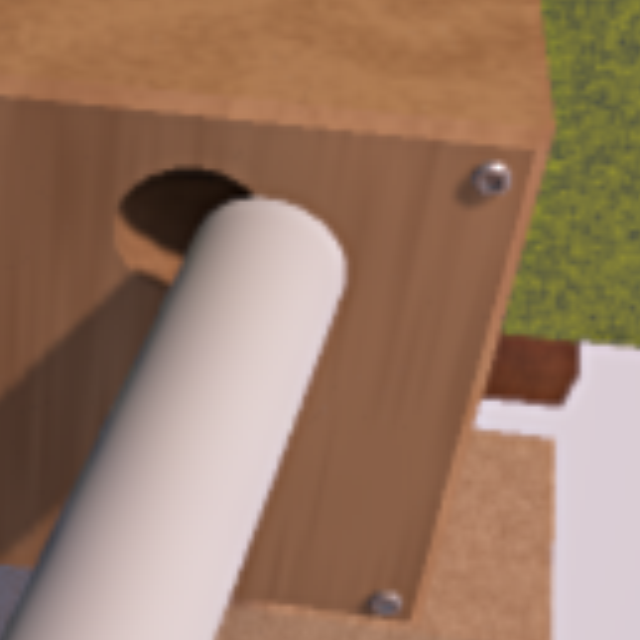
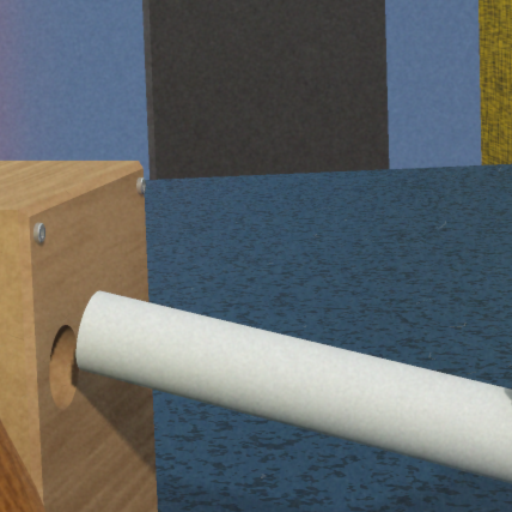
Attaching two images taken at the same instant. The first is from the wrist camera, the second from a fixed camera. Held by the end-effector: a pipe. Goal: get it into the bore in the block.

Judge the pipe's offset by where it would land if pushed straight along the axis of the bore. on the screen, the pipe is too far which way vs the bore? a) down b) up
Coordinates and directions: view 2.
b

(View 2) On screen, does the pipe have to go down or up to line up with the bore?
Down

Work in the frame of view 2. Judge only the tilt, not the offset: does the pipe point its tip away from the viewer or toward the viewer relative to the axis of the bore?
toward

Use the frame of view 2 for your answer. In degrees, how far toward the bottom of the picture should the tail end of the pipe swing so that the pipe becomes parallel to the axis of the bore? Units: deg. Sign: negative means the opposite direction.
-11

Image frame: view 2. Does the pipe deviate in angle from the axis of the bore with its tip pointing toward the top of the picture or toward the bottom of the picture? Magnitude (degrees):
up, 11°

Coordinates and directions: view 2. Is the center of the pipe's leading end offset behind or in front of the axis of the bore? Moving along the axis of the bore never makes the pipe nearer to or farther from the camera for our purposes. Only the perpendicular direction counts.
in front

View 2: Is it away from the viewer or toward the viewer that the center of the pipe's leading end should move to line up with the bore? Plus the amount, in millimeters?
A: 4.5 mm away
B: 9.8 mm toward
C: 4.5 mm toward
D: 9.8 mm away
A

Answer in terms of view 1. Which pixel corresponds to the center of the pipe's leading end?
(267, 264)

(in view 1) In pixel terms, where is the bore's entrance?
(191, 232)

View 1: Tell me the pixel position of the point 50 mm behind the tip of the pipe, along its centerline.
(131, 583)

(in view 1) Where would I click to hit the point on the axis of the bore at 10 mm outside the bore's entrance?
(183, 287)

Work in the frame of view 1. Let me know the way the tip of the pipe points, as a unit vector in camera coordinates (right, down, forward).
[0.38, -0.61, 0.70]

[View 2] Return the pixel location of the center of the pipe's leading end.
(91, 330)

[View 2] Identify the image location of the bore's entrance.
(64, 367)

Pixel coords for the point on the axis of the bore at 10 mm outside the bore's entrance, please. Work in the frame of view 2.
(109, 369)

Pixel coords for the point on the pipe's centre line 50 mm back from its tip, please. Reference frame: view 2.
(331, 391)

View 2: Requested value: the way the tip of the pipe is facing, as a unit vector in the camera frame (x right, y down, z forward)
[-0.90, -0.19, 0.40]

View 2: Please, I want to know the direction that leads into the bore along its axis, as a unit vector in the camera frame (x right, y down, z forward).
[-0.91, 0.01, 0.42]

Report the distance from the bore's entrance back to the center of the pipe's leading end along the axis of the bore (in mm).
7.3 mm

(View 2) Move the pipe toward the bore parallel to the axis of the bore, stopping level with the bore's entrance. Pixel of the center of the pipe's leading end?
(58, 329)

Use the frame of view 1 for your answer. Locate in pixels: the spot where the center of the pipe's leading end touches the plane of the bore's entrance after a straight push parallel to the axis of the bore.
(271, 224)

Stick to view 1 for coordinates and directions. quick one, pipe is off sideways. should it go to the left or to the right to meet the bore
to the left

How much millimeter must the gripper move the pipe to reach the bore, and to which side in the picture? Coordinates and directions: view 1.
8.7 mm to the left
